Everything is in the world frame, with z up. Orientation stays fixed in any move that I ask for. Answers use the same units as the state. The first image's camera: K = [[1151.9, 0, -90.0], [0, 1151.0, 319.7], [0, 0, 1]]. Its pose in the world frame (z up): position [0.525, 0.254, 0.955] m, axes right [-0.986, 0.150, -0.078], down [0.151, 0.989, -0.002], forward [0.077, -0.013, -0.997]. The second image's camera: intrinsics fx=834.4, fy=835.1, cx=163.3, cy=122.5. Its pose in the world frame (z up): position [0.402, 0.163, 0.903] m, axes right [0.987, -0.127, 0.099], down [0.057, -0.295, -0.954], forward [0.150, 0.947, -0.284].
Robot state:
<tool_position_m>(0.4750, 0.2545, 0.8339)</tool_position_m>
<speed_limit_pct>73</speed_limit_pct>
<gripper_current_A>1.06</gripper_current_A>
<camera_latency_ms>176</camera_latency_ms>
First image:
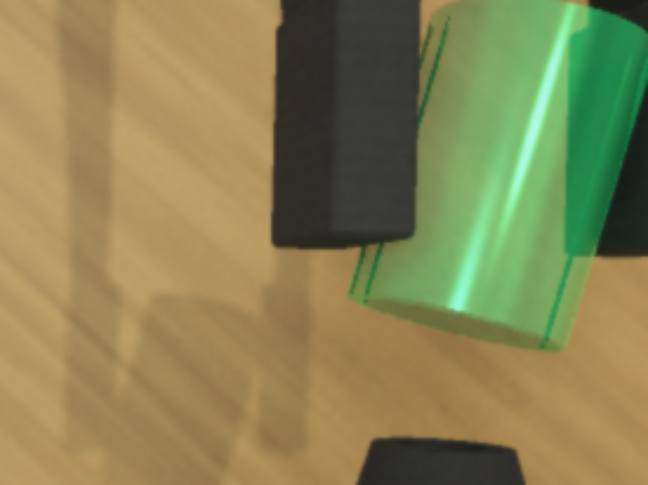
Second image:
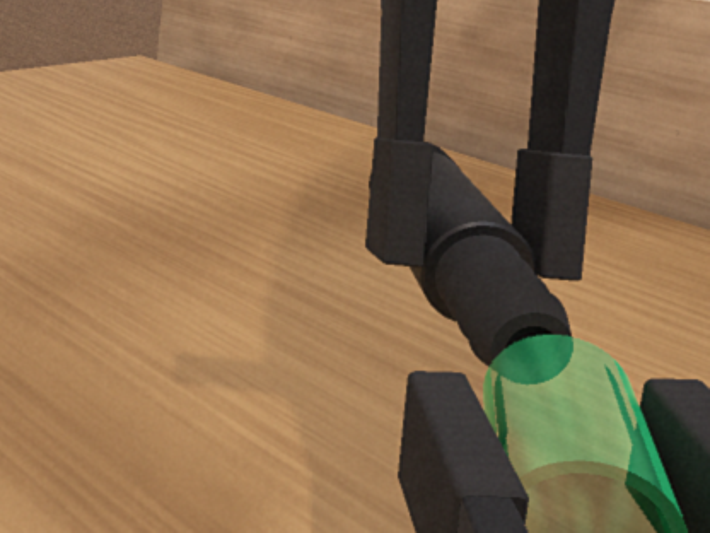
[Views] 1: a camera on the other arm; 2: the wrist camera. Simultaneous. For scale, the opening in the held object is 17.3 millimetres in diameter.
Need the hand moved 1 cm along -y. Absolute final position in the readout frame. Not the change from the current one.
(0.4750, 0.2445, 0.8339)
